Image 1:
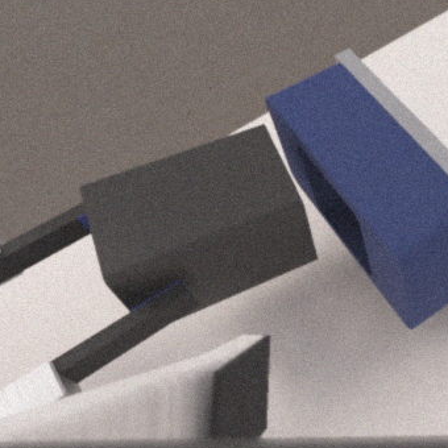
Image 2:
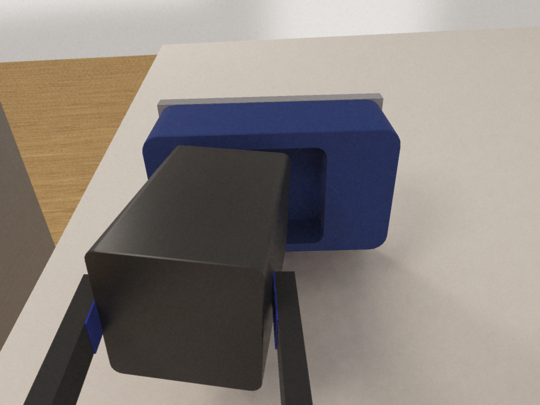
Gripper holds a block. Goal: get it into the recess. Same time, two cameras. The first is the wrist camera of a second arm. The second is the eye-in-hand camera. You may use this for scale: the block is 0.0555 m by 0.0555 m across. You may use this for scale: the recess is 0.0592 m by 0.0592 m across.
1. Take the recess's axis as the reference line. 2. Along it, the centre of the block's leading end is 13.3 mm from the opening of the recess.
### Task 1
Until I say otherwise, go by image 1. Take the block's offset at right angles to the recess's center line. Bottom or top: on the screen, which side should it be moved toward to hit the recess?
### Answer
bottom

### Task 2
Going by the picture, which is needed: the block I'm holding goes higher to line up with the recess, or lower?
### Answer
lower

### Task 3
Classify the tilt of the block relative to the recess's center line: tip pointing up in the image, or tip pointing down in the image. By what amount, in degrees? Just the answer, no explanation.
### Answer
Down, 8°

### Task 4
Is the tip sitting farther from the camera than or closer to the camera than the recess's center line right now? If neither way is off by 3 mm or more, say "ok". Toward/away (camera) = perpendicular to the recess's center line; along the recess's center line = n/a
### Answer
Farther

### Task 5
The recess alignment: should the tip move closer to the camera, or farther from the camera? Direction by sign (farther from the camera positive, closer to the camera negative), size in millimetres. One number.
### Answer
-3.7

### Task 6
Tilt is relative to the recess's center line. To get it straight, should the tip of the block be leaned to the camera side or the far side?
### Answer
Lean it 3° to the far side.

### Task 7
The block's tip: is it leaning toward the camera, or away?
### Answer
toward

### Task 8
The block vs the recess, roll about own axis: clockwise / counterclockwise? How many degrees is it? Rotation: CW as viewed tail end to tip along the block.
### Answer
Clockwise, 3°
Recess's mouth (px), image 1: [335, 212]
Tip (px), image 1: [291, 193]
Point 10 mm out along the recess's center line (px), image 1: [318, 222]
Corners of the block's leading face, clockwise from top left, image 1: [262, 119], [304, 203], [319, 262], [282, 184]
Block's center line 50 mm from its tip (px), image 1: [190, 232]
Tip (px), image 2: [232, 201]
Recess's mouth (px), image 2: [269, 200]
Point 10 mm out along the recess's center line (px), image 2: [269, 210]
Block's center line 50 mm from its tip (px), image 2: [205, 263]
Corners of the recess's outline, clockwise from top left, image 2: [207, 150], [327, 147], [323, 243], [218, 245]
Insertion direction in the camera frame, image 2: [-0.01, -0.54, 0.84]
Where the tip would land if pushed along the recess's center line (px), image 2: [234, 187]
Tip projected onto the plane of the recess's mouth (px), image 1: [314, 180]
